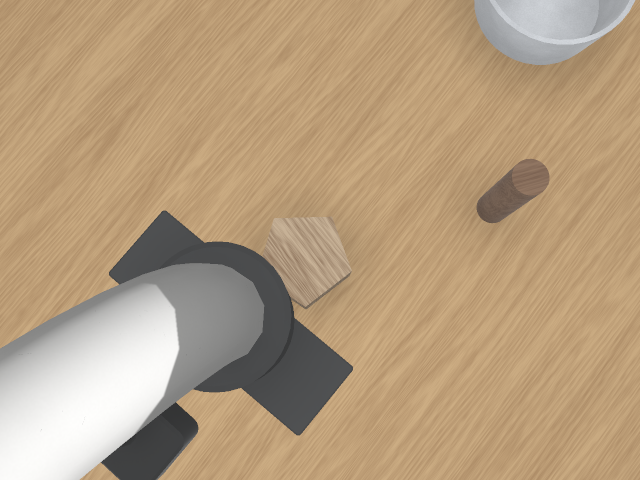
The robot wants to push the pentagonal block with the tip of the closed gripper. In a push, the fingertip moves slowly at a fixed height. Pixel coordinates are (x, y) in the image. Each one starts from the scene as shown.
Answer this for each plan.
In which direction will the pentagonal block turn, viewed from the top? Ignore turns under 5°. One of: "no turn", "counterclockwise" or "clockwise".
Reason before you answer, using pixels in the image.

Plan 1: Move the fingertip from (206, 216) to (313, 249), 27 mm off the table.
Center of mass: (304, 260)
Looking along the push, its line passes 8 mm left of the center of mass.
Pushing on the left turns it clockwise.
Answer: clockwise

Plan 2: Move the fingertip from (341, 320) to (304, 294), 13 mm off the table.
Center of mass: (304, 260)
Looking along the push, its line passes 20 mm left of the center of mass.
Pushing on the left turns it clockwise.
Answer: clockwise
